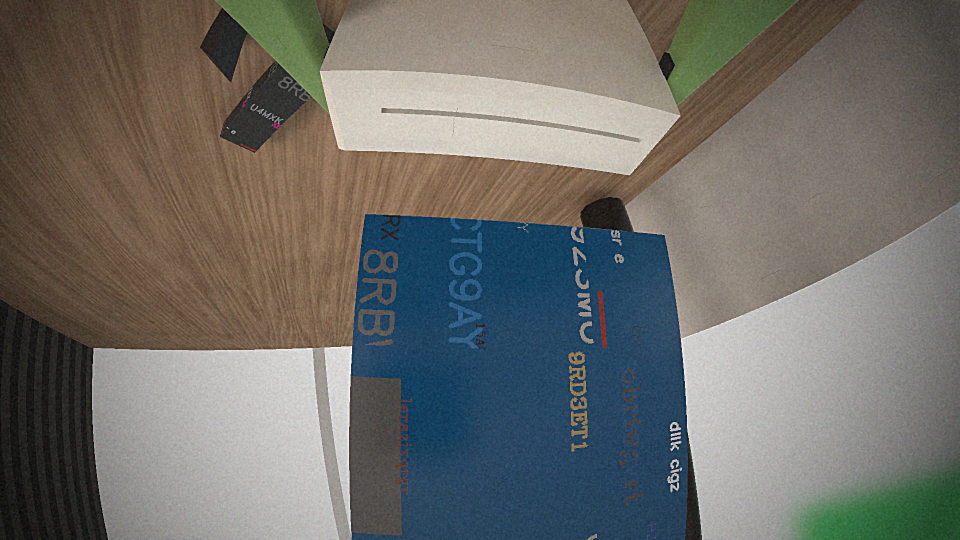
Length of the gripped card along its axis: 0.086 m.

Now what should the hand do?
It's lined up and straight, so push it straight in.
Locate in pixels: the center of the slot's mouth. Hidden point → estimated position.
(521, 121)
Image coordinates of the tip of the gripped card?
(529, 223)
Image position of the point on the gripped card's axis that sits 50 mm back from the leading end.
(538, 537)
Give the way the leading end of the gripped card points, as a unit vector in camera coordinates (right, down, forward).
[-0.01, -0.94, 0.33]
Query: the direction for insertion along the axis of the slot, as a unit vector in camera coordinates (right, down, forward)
[-0.01, -0.94, 0.33]
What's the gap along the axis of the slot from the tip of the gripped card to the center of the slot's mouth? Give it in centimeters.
2.27 cm
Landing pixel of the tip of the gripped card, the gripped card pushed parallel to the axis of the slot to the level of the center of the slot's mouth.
(521, 121)
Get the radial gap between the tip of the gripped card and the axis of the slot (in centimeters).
0.00 cm
